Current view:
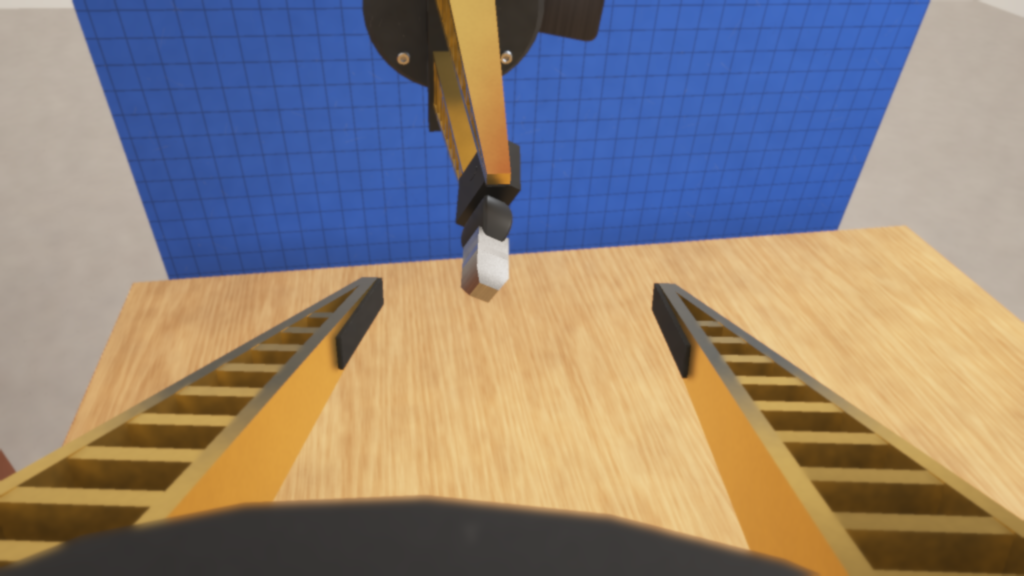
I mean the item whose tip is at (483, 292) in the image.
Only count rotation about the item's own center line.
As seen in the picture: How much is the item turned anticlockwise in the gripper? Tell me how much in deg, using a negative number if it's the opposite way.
-26
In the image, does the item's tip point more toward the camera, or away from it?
toward
